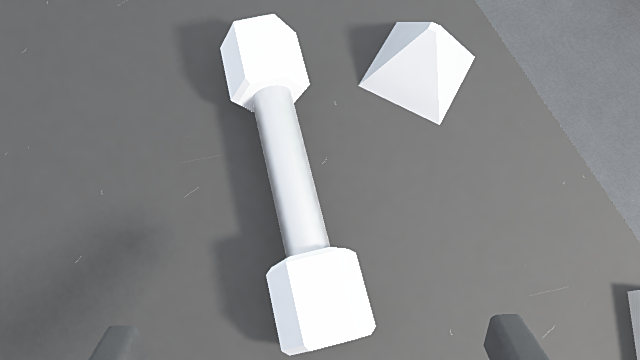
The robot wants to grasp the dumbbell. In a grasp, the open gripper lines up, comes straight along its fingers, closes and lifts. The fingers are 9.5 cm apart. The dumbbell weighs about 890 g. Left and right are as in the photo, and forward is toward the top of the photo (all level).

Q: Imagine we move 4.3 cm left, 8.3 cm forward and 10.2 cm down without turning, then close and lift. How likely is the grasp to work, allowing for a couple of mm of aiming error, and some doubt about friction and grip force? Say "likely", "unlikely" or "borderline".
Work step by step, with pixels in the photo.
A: Open fingertips: (151, 181) and (324, 176)
Their height above the table: 2.5 cm
Way in: clear.
The fingers overlap it by 2.0 cm from their tips.
Width at the pads: 2.3 cm
Once gripped, the pads press on it about 5° from head-on.
Weight: about 890 g
Center of mass: (289, 172)
The pads can hold that.
Answer: likely

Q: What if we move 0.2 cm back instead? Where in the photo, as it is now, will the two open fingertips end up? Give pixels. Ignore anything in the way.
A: (142, 349) and (487, 338)
